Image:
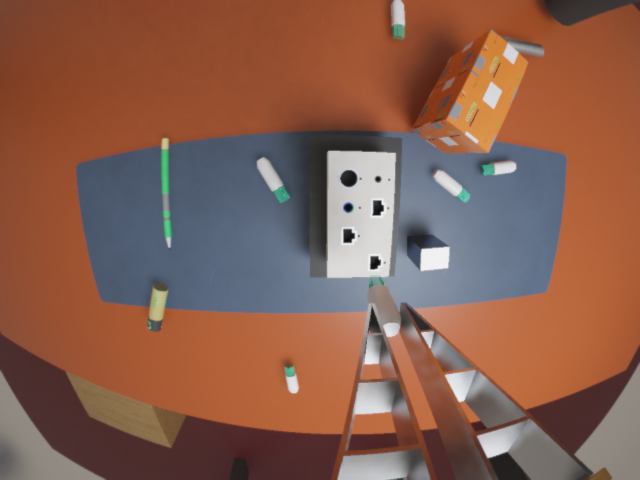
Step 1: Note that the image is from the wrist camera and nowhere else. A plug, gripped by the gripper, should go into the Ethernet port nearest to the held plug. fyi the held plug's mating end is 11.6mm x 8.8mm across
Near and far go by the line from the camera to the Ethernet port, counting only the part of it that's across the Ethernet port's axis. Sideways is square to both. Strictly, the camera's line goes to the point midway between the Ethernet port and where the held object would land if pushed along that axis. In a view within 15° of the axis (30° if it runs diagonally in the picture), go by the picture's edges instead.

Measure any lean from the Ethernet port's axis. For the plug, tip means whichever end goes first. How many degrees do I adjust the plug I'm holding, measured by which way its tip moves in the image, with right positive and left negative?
-2°

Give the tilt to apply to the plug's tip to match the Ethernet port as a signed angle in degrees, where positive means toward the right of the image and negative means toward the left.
-2°

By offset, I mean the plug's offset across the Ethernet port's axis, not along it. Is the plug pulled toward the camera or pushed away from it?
pulled

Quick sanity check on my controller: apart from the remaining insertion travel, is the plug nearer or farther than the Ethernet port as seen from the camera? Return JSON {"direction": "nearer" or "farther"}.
{"direction": "nearer"}

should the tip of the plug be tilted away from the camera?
yes

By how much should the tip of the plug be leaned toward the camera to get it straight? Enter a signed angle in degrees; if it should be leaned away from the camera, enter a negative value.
-5°

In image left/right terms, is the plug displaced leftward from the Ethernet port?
Yes

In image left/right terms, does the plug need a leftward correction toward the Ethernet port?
No

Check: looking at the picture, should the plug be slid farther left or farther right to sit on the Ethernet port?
Farther right
